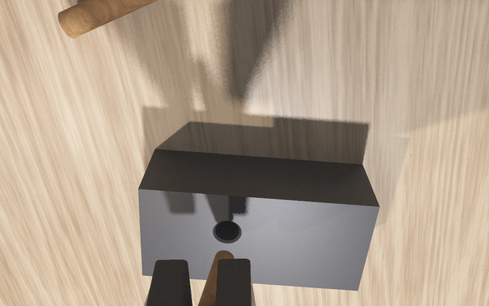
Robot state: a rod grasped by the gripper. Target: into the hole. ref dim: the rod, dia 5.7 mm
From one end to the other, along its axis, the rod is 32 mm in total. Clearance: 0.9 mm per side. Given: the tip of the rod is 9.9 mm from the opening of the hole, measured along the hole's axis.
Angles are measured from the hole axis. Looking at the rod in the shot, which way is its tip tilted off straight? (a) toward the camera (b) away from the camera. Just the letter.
b
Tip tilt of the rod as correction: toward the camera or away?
As correction, the tip should be tilted 3° toward the camera.
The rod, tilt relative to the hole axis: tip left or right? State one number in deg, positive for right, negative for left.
8
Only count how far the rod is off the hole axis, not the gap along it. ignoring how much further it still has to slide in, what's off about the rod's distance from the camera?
it's too far
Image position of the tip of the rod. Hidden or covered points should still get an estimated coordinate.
(225, 257)
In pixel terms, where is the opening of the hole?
(227, 232)
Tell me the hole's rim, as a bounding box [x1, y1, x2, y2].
[214, 222, 239, 241]
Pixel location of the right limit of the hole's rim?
(239, 233)
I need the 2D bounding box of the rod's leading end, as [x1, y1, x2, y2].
[217, 250, 232, 263]
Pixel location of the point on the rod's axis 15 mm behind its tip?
(213, 293)
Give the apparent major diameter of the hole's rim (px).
25 px
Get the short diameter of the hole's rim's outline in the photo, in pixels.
19 px
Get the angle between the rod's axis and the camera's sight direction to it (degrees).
40°
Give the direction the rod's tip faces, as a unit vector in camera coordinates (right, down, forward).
[0.16, -0.42, 0.89]
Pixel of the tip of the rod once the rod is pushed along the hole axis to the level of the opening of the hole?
(227, 235)
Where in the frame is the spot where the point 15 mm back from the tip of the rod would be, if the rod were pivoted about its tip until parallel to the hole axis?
(221, 296)
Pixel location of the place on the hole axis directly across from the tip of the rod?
(225, 254)
